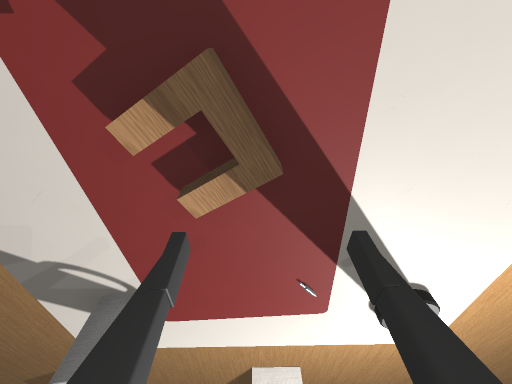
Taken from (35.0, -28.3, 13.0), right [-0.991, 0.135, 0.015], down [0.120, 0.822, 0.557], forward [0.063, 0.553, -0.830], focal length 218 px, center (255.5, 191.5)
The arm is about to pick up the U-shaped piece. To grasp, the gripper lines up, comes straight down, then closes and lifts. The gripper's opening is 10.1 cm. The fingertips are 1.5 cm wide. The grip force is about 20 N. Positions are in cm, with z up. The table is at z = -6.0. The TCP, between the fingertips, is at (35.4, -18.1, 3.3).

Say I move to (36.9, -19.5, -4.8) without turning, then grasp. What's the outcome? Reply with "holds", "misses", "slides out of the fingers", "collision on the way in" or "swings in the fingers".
holds

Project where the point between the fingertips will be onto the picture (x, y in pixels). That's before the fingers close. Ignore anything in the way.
(244, 165)
